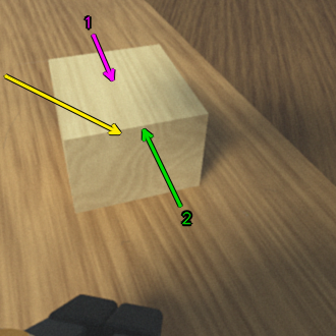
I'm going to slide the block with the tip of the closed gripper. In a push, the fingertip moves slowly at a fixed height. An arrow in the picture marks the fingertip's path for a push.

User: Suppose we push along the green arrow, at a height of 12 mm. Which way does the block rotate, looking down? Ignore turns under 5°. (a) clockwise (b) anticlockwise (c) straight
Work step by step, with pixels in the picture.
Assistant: The push goes from (180, 205) to (144, 130).
In the picture, it goes mostly up.
The center of mass is at (121, 120). Projected to the push's height, it's at (121, 133).
The push's line passes right of the center of mass.
Pushing up, right of the center of mass, turns it counterclockwise.
Answer: b
